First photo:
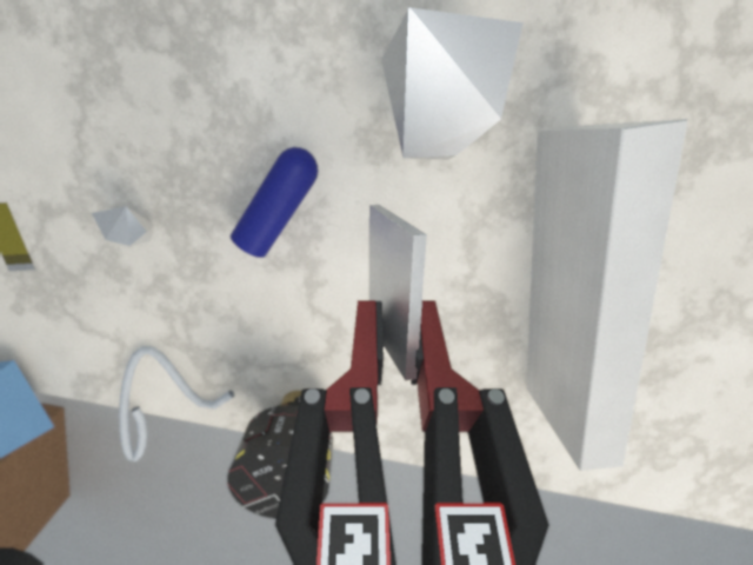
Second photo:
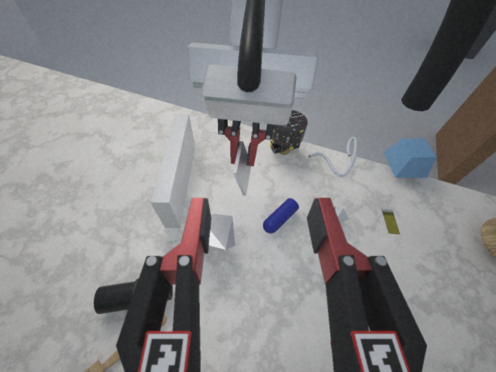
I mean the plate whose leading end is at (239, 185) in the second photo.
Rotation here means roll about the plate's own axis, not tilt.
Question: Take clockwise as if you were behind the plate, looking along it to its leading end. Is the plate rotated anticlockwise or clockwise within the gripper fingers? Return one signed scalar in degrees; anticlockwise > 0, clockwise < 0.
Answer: -17

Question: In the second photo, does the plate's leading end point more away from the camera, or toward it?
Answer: toward

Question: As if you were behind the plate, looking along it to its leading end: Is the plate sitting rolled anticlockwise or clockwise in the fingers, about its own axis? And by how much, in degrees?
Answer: 17° clockwise

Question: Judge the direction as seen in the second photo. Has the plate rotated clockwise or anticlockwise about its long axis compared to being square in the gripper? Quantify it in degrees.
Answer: 17° anticlockwise
